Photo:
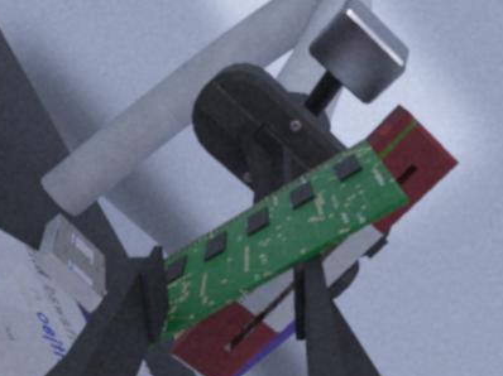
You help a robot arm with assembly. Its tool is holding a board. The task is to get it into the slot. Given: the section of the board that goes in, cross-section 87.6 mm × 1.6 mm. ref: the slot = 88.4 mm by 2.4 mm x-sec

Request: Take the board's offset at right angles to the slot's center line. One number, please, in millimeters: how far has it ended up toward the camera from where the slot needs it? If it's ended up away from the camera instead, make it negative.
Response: +18.5 mm
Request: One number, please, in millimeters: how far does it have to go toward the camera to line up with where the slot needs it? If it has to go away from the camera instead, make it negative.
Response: -18.5 mm
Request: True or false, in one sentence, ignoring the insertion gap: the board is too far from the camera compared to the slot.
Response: False, it is not too far from the camera.
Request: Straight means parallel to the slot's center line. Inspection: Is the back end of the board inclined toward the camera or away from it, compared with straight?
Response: The back end is inclined 2° away from the camera.
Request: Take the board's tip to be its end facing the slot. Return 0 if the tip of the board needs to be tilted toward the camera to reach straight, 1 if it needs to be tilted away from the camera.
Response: 1
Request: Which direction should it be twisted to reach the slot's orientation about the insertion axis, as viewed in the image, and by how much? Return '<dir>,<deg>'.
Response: counterclockwise,16
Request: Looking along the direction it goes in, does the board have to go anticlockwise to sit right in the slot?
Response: Yes
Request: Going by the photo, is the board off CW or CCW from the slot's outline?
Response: It's off 16° CW.
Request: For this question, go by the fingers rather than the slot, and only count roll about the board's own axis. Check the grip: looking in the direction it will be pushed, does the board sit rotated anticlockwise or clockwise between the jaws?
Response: It sits rotated anticlockwise between the jaws.
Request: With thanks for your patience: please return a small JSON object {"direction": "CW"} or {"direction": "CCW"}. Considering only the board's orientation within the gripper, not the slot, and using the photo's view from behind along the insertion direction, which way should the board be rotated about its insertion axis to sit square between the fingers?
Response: {"direction": "CW"}
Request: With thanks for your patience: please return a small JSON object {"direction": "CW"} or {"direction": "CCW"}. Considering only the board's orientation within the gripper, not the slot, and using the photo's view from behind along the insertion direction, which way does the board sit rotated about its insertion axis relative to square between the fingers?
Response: {"direction": "CCW"}
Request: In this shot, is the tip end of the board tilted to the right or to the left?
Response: It's tilted to the left.
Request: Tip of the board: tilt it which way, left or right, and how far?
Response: 2° to the right
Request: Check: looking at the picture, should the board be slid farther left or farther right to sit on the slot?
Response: Farther right
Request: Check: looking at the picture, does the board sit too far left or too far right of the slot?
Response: Too far left
